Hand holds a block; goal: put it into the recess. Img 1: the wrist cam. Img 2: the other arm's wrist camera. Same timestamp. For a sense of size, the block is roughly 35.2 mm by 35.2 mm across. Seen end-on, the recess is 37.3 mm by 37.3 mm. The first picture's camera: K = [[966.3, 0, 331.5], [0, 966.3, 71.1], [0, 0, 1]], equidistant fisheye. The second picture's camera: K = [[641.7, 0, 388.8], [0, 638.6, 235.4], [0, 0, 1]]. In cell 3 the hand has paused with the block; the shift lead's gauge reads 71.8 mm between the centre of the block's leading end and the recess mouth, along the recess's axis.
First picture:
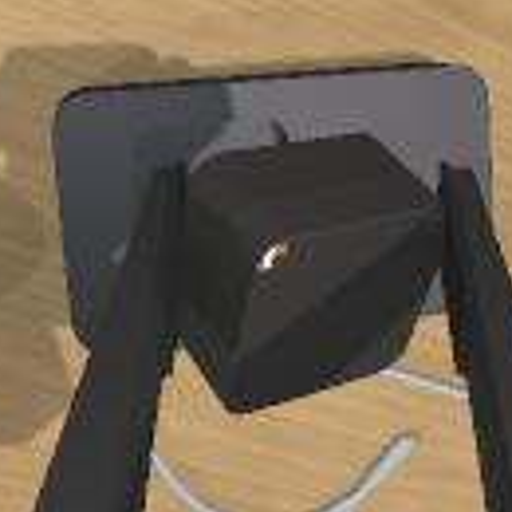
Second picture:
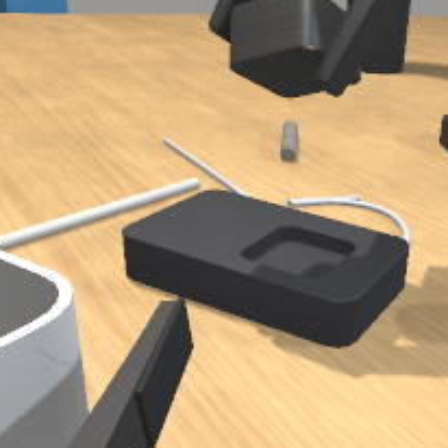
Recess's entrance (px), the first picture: (215, 201)
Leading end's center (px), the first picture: (271, 231)
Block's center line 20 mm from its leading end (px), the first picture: (338, 311)
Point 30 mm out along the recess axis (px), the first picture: (236, 227)
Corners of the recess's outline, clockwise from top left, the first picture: (129, 129), (287, 116), (297, 269), (143, 285)
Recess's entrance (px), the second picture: (299, 249)
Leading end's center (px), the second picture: (296, 74)
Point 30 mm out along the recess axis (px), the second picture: (302, 180)
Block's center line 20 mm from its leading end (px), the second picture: (297, 21)
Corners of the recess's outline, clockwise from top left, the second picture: (233, 255), (284, 223), (361, 244), (317, 281)
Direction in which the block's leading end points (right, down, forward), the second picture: [0.02, 0.99, -0.16]
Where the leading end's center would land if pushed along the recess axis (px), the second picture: (290, 258)
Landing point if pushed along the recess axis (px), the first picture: (209, 167)
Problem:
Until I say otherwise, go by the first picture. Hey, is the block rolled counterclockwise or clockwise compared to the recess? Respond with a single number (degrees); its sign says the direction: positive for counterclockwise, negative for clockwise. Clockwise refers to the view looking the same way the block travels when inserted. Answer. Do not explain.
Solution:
-5.5
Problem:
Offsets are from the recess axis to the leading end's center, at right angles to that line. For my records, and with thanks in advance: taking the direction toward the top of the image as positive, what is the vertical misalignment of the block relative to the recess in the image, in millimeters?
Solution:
+8.1 mm
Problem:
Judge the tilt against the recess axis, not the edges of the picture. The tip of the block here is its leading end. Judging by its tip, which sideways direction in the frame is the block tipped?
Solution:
Left
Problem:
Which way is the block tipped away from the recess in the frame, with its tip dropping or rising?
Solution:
rising
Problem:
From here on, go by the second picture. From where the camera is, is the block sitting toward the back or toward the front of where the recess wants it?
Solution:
front
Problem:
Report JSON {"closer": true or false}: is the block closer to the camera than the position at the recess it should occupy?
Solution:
{"closer": true}
